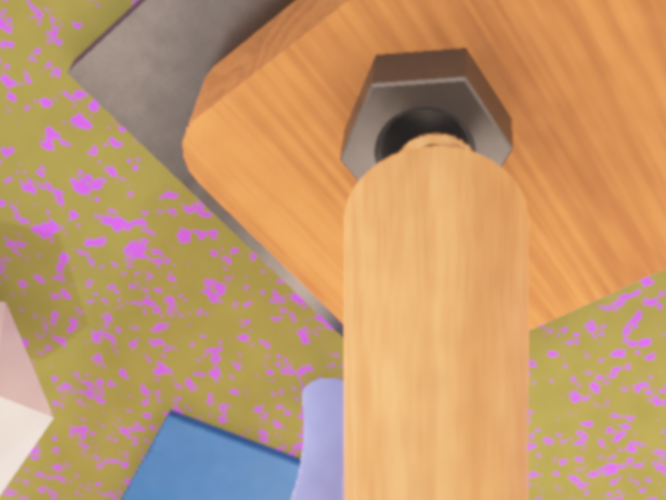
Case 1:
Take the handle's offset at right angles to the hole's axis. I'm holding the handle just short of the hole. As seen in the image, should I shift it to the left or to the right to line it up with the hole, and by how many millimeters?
To the left, 2 mm
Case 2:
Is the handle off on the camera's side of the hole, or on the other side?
the camera's side
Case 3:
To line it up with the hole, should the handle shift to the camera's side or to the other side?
the other side
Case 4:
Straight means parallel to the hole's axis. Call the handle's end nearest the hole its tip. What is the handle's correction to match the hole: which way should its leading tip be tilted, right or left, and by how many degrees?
Right, 2 degrees
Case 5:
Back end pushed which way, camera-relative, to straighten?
Toward the camera.
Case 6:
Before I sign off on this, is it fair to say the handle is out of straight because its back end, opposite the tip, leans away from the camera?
Yes
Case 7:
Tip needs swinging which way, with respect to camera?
Away from the camera.
